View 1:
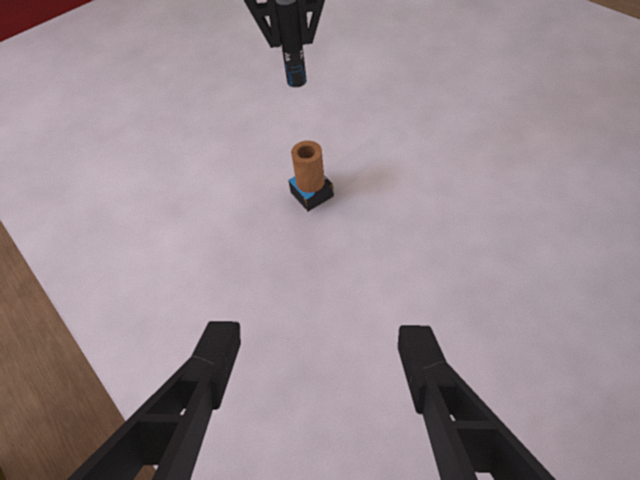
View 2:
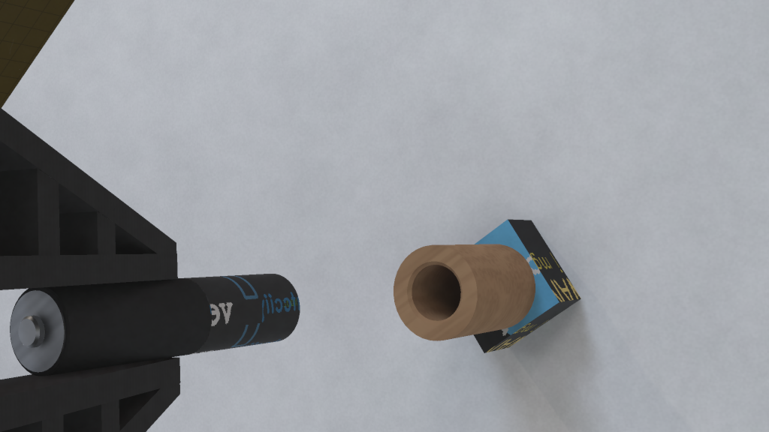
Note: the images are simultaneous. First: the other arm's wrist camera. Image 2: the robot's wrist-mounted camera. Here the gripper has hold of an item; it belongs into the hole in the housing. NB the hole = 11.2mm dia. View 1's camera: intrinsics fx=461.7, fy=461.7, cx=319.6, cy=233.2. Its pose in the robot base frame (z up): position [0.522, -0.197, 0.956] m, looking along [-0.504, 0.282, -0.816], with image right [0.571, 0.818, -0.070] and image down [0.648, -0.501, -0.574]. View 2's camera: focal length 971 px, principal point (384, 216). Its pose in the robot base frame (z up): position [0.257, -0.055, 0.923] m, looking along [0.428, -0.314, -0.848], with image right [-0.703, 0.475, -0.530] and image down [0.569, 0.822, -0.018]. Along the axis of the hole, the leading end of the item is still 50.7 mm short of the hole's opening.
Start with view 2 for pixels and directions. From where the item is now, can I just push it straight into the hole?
Yes. It's lined up and straight, so slide it straight in.
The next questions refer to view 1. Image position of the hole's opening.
(306, 151)
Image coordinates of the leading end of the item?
(296, 81)
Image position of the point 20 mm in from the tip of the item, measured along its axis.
(292, 47)
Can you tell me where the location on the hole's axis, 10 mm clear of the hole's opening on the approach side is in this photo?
(304, 139)
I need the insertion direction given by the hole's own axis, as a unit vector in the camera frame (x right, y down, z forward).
[0.07, 0.57, 0.82]
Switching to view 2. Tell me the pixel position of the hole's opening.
(434, 292)
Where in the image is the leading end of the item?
(274, 307)
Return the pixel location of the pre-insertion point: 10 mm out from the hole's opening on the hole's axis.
(408, 295)
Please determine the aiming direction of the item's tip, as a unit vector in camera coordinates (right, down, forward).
[0.53, 0.02, 0.85]
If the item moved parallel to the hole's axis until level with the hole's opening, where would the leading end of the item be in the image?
(434, 291)
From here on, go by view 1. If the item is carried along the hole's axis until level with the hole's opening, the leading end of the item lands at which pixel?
(306, 151)
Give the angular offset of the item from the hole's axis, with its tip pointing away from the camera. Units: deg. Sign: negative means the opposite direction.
-0.2
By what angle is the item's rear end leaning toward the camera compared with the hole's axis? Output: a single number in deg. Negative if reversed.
-0.2
